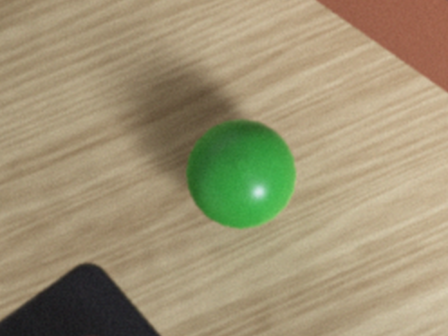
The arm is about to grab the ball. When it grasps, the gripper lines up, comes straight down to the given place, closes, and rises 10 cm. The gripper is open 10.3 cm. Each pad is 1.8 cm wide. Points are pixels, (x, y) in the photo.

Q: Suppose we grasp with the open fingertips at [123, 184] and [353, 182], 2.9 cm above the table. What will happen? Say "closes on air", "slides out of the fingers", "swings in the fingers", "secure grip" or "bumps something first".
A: secure grip
